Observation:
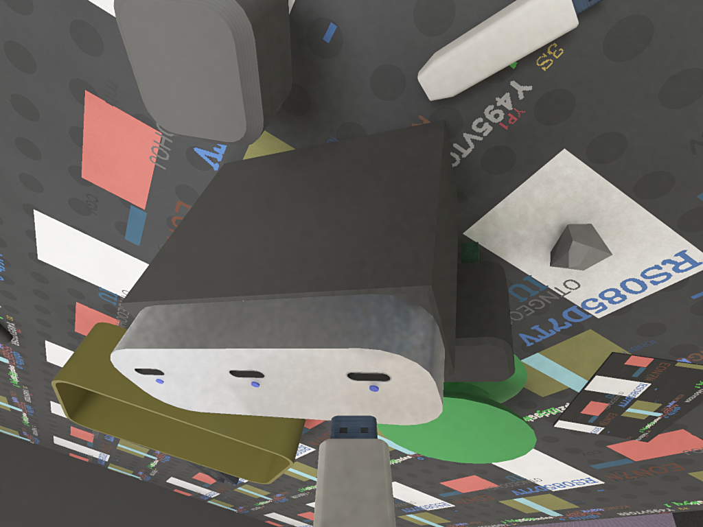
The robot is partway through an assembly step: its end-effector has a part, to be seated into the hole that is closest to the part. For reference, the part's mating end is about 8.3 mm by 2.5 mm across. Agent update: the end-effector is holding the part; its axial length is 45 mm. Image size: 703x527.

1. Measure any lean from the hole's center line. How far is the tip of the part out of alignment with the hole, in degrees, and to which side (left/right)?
10 degrees, left
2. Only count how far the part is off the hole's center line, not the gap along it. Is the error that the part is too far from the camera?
No
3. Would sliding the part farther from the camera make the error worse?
No
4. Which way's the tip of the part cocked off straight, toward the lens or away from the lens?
Away
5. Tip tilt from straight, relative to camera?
18° away from the camera.
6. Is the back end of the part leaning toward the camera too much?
Yes
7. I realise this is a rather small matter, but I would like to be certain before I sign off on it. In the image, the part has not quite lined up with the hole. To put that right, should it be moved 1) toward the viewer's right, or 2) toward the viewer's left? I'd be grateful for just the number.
1
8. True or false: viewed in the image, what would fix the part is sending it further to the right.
True
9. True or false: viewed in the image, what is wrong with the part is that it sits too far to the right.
False
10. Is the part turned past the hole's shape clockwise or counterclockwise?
clockwise
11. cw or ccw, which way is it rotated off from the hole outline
cw
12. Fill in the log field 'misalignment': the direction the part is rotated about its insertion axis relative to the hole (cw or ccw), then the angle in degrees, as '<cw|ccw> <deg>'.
cw 16
